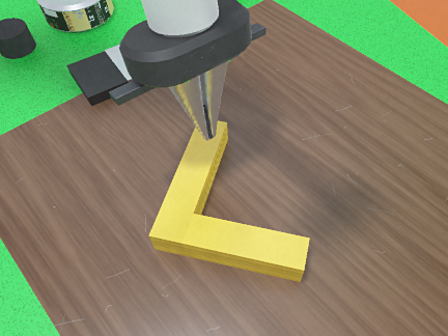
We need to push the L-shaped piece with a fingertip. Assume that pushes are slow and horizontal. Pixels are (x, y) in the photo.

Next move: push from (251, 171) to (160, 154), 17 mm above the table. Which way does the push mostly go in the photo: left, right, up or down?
left

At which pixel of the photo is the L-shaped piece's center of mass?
(214, 207)

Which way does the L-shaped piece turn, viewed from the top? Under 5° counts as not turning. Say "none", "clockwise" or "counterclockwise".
counterclockwise
